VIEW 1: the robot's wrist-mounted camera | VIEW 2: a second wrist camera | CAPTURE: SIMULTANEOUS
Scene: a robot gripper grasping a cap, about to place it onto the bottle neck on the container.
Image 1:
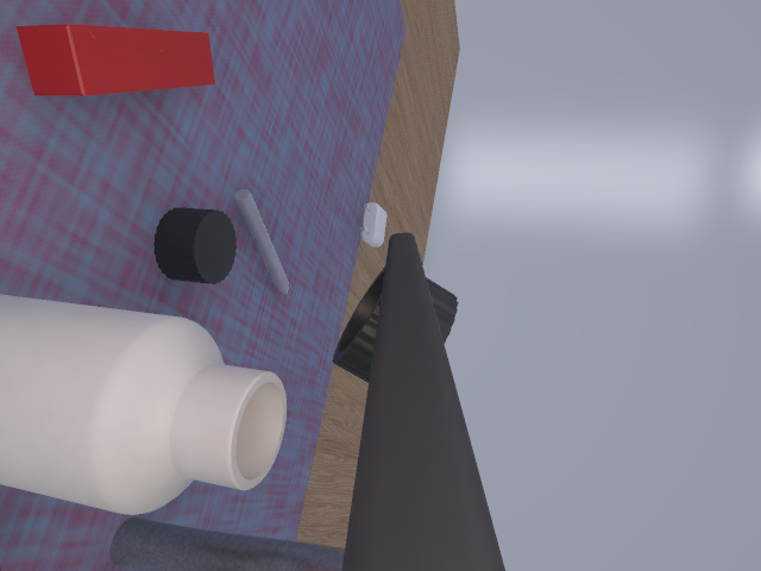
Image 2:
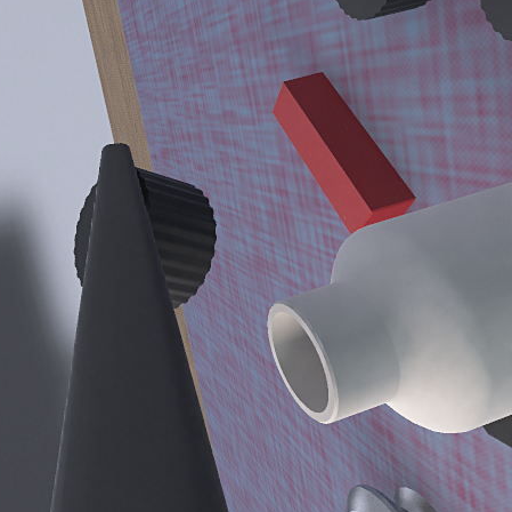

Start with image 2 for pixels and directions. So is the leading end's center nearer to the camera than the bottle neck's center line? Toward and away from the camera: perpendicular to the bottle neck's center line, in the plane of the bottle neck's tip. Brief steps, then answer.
Image 2: leading end at (171, 245), bottle neck at (297, 361)
Image 1: leading end at (363, 309), bottle neck at (261, 430)
Let g be the gap along the axis, d the offset away from image 2's camera, and s the offset downward in image 2
s ≈ -31.2 mm
In image 2 it looks 16.9 mm out along the axis: 0.92 g + 0.38 d + 0.05 s = 16.9
In image 1 it looks -33.4 mm across the axis (down is positive): -0.92 d + 0.38 s = -33.4
Solving: g = 10.4 mm, d = 23.4 mm
So: no

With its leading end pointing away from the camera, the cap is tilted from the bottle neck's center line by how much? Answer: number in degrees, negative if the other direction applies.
29

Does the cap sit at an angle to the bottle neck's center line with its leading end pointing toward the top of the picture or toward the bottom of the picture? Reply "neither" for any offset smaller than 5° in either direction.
down
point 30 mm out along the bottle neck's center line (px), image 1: (401, 455)
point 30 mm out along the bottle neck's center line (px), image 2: (153, 410)
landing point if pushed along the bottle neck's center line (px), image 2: (211, 234)
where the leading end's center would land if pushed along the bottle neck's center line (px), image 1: (325, 305)

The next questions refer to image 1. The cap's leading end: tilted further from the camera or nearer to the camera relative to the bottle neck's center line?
nearer

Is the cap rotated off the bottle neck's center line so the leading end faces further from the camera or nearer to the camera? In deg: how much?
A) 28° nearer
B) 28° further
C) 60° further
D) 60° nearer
A

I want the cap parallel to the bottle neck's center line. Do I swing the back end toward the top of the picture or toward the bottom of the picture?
up
